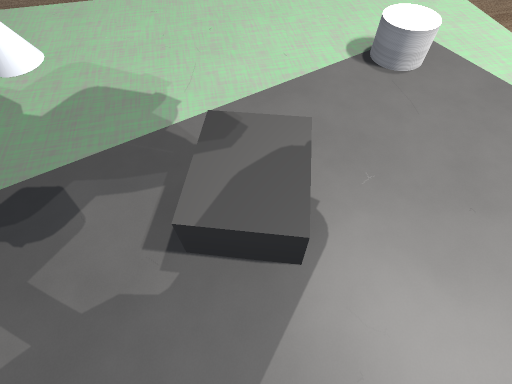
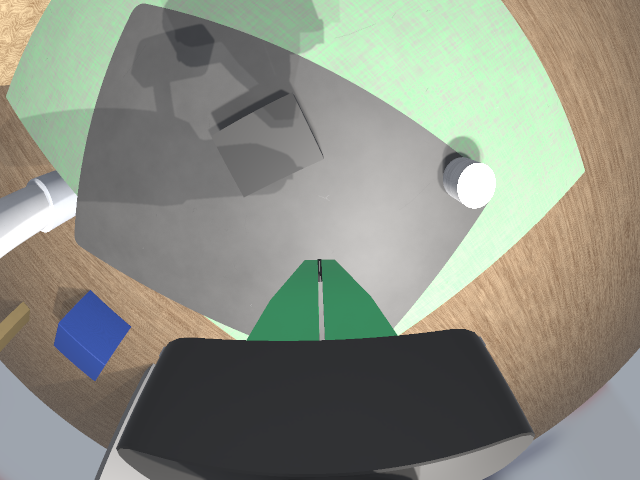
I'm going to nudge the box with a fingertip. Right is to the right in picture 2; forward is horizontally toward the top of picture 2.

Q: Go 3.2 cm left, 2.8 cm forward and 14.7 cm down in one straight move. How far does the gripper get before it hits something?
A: About 12.7 cm
